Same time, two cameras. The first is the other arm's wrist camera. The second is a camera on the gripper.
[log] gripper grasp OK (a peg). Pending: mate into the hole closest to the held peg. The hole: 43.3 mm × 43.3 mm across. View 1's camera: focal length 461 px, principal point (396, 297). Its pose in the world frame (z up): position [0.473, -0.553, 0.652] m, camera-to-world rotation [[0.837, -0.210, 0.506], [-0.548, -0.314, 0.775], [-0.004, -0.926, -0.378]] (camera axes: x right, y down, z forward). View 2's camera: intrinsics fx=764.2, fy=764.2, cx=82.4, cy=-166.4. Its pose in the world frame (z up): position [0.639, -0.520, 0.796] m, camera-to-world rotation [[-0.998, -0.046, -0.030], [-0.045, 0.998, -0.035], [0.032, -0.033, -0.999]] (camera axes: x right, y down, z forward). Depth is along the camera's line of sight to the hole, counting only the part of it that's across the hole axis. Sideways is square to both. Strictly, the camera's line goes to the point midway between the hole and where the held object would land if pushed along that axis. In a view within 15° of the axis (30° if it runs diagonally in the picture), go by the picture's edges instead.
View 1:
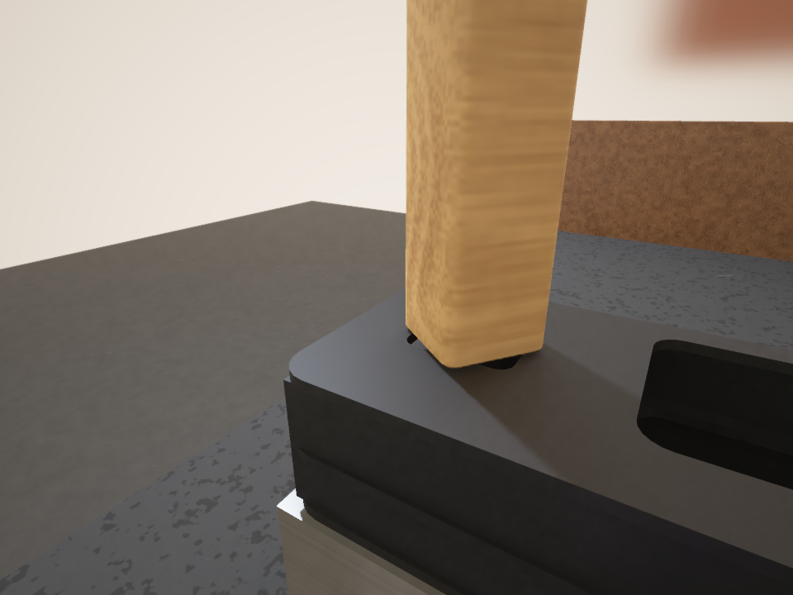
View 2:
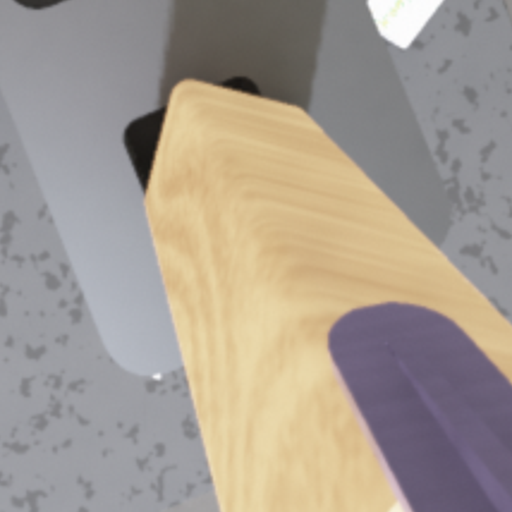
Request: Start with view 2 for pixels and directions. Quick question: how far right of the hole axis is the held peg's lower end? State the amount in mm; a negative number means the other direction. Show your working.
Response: Tip at (226, 161), hole at (211, 166)
Gap along the axis ≈ 0.8 mm
Pushed straight in, it lands at (225, 160)
Its miss has a component of 14.9 px right
Scale that way ≈ 3.38 px/mm
Offset = 14.9 / 3.38 = 4.4 mm
=> 4.4
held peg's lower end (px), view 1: (470, 336)
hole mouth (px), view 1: (475, 333)
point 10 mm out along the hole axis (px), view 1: (476, 311)
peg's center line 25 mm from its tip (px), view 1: (474, 276)
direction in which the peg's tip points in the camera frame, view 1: [0.00, 0.93, 0.38]
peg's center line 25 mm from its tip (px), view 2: (247, 199)
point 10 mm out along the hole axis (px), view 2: (218, 180)
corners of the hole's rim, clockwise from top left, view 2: (116, 126), (250, 69), (306, 205), (172, 263)
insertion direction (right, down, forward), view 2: [-0.03, 0.03, 1.00]
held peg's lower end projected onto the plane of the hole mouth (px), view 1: (470, 338)
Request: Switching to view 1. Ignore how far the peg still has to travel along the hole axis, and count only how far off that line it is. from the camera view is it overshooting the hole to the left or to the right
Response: to the left
